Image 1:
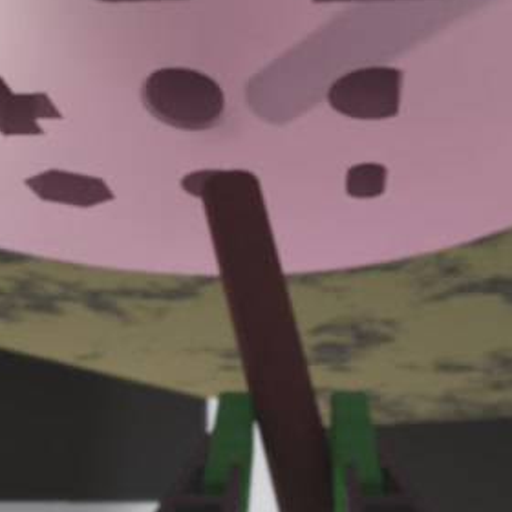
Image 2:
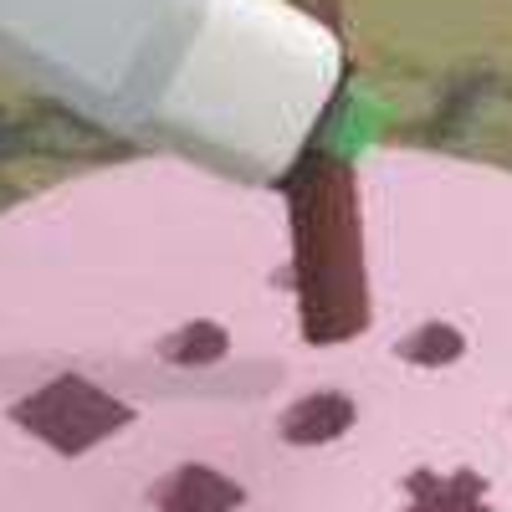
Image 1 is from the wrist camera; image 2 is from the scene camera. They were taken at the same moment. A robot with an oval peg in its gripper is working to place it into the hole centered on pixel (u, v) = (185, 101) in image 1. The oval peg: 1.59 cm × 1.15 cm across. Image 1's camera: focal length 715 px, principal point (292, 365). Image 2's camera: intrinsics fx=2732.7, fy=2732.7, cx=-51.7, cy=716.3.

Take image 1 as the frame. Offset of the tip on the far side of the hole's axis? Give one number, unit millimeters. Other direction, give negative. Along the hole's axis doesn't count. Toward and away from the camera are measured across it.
11.1
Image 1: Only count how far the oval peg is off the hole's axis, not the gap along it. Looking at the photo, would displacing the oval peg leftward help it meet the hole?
Yes
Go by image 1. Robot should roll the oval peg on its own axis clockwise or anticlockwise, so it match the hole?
anticlockwise
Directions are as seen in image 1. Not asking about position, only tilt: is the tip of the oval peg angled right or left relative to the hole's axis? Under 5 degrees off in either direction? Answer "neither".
left
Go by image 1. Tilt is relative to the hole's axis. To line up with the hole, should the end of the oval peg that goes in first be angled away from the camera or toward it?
toward
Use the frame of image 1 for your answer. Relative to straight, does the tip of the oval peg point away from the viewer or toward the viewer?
away
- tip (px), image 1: (230, 190)
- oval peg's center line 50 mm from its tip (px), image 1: (295, 446)
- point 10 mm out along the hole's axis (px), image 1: (183, 153)
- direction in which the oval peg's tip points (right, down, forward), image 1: [-0.24, -0.95, 0.21]
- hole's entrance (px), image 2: (313, 416)
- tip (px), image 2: (336, 328)
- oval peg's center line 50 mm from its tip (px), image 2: (310, 88)
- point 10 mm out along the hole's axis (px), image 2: (318, 375)
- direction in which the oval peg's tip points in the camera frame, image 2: [0.18, 0.81, 0.57]
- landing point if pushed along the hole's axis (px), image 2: (331, 373)
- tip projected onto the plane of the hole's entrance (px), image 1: (231, 136)
